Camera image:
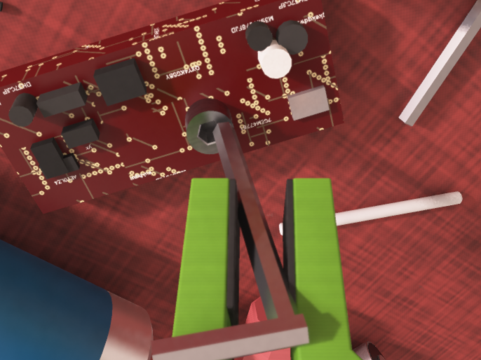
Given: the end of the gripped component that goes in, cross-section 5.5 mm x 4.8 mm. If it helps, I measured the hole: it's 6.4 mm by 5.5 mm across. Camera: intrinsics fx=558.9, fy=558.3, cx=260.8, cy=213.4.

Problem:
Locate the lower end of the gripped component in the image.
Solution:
(223, 130)
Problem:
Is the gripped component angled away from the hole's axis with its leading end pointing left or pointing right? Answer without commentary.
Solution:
left
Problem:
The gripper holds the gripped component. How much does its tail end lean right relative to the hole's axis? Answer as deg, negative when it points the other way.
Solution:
4
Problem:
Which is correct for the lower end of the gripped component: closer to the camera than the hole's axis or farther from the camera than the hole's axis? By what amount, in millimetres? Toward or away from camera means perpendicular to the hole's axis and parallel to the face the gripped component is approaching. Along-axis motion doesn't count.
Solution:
closer, 1.1 mm
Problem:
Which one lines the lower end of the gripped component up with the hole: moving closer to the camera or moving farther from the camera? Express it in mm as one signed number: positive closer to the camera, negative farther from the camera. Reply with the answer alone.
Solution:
-1.1
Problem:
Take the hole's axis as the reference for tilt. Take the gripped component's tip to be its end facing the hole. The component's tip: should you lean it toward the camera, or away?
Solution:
away
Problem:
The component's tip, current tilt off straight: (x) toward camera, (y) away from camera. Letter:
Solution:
x
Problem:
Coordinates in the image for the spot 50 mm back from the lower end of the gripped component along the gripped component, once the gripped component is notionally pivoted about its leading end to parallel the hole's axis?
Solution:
(249, 260)
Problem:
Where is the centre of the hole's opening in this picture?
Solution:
(210, 133)
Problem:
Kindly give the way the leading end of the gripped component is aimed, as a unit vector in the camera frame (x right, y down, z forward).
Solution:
[-0.22, -0.64, 0.74]
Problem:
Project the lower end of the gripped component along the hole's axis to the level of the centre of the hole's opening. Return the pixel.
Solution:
(222, 127)
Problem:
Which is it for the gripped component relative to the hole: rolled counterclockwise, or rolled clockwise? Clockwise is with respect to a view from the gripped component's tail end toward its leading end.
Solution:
clockwise
